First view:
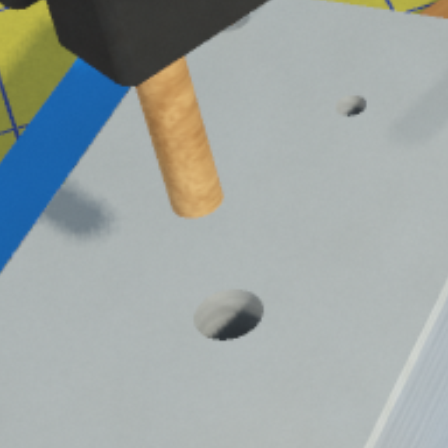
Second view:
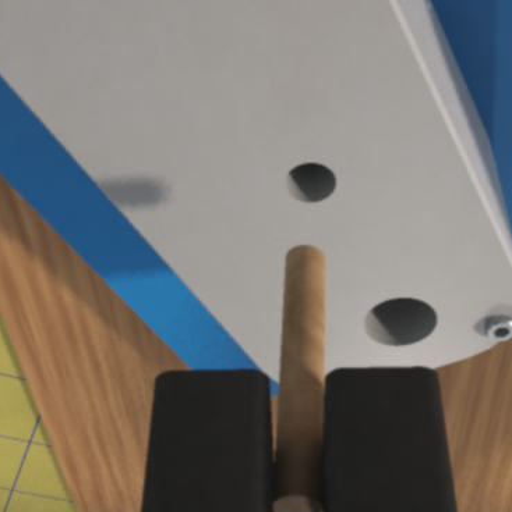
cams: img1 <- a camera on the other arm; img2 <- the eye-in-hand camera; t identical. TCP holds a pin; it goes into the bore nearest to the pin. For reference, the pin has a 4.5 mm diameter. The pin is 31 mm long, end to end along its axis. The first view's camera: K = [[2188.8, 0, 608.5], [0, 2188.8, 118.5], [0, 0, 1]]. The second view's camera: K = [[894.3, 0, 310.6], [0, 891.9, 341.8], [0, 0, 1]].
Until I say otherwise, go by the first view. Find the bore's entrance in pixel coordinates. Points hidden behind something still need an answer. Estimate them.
[228, 314]
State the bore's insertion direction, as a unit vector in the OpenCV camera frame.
[0.06, 0.75, 0.66]
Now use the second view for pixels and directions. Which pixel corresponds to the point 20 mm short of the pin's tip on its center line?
[300, 406]
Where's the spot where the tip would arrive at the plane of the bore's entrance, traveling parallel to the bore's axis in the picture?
[303, 181]
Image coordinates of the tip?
[305, 259]
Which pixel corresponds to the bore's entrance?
[310, 183]
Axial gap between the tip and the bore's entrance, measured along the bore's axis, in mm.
13.2 mm
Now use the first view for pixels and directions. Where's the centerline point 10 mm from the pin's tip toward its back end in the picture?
[171, 110]
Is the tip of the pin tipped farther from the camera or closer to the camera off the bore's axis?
closer
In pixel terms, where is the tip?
[197, 200]
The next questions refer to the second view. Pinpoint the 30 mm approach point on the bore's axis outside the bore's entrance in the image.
[317, 380]
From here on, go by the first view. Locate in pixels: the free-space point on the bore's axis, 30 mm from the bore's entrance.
[163, 54]
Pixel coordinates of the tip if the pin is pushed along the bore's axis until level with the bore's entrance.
[224, 308]
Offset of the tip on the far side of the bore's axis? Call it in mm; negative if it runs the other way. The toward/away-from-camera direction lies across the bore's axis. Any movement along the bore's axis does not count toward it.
0.9
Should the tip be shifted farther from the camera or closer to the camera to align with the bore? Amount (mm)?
0.9 mm closer
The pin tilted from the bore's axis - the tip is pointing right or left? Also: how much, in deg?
2 degrees right
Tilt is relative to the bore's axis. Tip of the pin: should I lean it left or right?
Left.
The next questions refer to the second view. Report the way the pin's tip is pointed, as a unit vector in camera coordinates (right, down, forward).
[0.02, -0.77, 0.64]
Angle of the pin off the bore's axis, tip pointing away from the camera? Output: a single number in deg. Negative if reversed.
0
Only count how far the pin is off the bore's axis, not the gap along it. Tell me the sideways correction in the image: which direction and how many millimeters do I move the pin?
Right, 0.9 mm
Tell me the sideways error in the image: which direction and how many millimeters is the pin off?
Left, 0.9 mm
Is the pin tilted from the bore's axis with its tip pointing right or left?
right
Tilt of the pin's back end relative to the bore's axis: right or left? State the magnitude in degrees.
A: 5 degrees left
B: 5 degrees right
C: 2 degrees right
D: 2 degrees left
D
